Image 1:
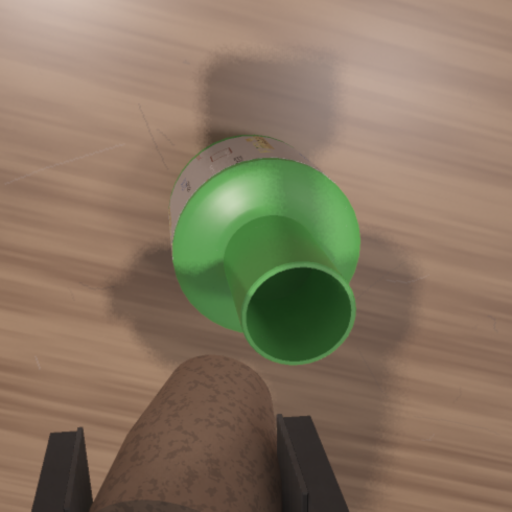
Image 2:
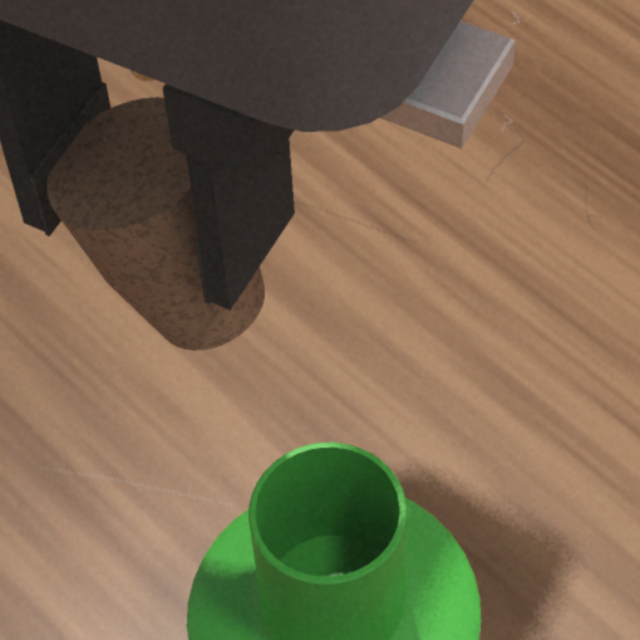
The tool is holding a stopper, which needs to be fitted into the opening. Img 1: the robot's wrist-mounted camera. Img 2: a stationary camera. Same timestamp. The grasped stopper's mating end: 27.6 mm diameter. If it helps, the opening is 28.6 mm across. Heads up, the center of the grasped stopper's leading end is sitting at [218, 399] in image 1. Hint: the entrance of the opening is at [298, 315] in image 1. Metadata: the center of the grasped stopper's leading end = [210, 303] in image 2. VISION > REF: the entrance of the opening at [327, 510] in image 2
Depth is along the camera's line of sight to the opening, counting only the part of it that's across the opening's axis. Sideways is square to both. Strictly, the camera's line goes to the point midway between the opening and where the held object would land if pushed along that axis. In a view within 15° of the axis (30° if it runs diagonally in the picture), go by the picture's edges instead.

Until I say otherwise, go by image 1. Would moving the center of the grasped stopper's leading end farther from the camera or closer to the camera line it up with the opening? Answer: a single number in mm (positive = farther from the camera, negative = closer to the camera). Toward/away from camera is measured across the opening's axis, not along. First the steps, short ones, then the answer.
Image 1: leading end at [218, 399], opening at [298, 315]
Image 2: leading end at [210, 303], opening at [327, 510]
Let g be the gap along the axis, d the offset away from image 1's camera, and s the offset to the right in image 1
s ≈ -23.3 mm
In image 1 it looks 8.2 mm out along the axis: 0.51 g + 0.85 d + 0.12 s = 8.2
In image 2 it looks 38.6 mm out along the axis: 0.46 g - 0.86 d - 0.23 s = 38.6
Solving: g = 45.5 mm, d = -14.3 mm
=> 14.3

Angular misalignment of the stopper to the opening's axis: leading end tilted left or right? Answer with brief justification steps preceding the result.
Leading end at [218, 399]
20 mm back along its center line: [198, 476]
If it were straight, that would be at [231, 471]
The difference has a component of 33.0 px left
At about 5.96 px/mm, that's 33.0 / 5.96 = 5.5 mm
Its tail end leans asin(5.5 / 20) = 16° that way, so its leading end points right
=> right
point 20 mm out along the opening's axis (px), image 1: [318, 354]
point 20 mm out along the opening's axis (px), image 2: [324, 460]
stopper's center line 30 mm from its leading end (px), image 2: [149, 197]
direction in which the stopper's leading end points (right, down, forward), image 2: [0.27, 0.62, 0.74]
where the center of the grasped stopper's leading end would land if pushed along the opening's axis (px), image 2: [229, 430]
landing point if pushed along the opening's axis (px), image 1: [200, 298]
